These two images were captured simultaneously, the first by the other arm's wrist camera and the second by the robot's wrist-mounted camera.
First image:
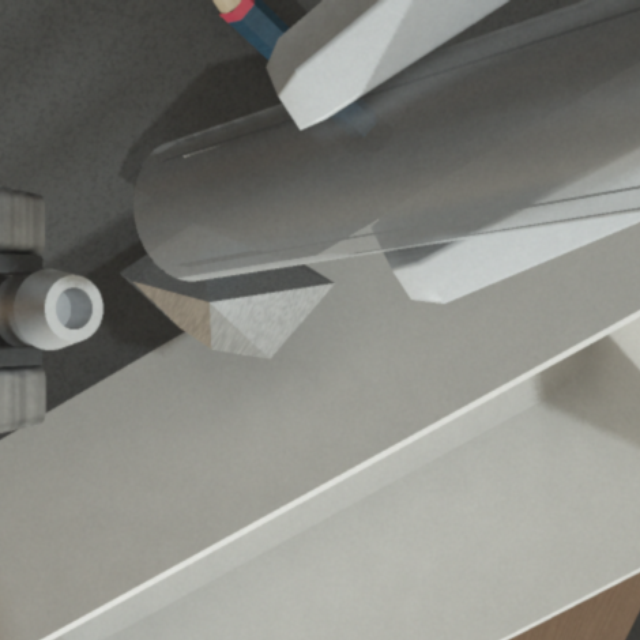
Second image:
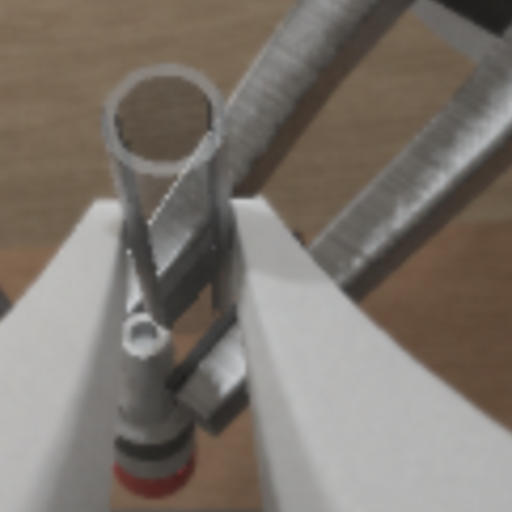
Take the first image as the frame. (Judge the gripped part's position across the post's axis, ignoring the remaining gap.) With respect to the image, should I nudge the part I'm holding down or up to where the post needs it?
down

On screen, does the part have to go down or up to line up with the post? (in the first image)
Down

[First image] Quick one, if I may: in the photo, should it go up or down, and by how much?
Down, 8.3 mm

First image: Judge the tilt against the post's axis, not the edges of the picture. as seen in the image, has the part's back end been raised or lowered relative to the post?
it's been raised.

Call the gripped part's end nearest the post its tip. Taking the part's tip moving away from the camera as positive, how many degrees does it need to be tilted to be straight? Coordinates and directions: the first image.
8°

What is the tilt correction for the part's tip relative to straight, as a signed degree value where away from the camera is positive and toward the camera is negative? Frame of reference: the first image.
+8°

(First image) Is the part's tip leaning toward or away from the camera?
It's leaning toward the camera.
